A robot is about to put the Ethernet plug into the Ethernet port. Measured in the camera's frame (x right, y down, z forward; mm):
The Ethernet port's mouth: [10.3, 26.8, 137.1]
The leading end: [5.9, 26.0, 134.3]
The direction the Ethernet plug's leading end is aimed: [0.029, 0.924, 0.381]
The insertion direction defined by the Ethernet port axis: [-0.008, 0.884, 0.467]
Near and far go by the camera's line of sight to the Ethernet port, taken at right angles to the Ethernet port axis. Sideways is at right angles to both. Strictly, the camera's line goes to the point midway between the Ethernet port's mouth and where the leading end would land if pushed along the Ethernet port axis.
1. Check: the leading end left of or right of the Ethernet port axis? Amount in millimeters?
left, 4 mm
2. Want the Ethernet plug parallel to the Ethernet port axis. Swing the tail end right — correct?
yes
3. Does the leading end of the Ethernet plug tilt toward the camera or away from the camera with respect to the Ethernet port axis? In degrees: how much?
toward, 5°
